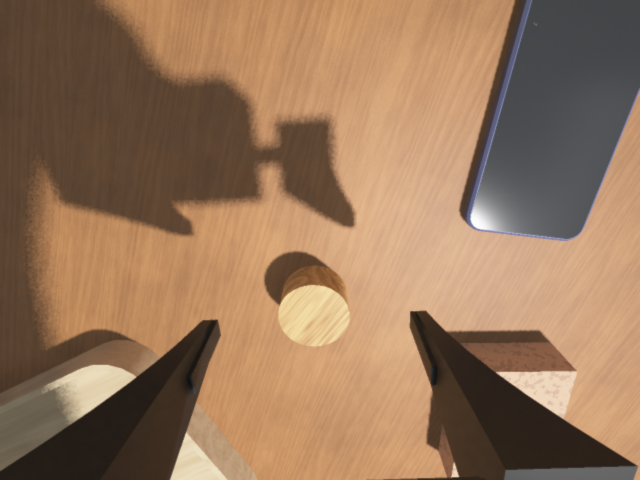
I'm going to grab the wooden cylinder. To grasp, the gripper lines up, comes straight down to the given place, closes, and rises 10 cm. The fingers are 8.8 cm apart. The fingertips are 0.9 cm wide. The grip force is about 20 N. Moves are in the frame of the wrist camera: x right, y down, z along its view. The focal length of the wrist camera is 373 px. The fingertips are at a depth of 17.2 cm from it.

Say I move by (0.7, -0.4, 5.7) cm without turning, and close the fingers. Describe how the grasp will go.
It's held firmly, and lifts cleanly.
